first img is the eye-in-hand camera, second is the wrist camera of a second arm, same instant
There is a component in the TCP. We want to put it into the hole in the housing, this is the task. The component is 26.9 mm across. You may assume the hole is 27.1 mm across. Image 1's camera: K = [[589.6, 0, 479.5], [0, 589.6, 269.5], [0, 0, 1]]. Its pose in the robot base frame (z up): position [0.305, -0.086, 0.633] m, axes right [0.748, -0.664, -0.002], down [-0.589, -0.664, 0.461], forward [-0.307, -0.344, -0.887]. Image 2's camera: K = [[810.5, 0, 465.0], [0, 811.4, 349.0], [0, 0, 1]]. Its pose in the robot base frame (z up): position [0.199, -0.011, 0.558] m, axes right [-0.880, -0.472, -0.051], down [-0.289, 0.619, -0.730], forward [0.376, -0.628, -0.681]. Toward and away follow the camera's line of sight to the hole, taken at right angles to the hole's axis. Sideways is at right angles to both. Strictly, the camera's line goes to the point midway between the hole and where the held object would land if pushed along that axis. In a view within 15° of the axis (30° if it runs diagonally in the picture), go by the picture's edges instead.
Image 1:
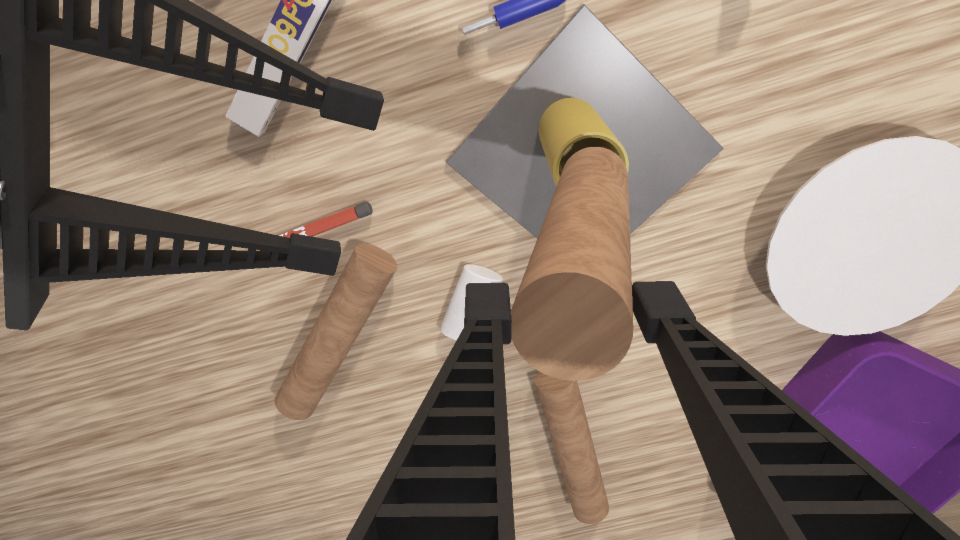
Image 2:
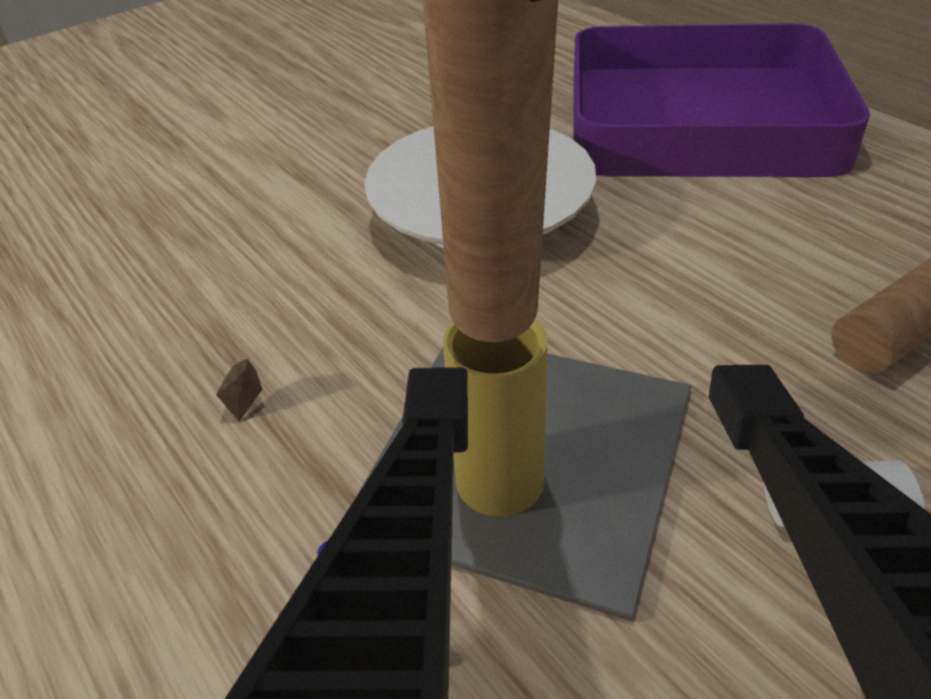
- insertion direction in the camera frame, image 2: [0.05, 0.73, 0.68]
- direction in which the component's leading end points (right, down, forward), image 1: [0.22, -0.40, 0.89]
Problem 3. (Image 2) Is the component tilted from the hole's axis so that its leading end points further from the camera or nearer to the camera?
further
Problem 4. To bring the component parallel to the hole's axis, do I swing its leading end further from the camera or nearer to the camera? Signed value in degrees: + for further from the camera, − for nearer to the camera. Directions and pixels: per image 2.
-13
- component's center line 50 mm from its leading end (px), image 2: [492, 183]
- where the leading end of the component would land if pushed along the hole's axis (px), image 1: [588, 168]
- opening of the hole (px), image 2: [495, 339]
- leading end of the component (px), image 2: [493, 305]
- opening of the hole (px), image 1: [590, 169]
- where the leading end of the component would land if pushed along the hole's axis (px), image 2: [494, 342]
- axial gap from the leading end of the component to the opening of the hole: 15.0 mm
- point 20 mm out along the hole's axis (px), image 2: [493, 289]
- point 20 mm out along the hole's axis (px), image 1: [598, 184]
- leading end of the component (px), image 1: [594, 179]
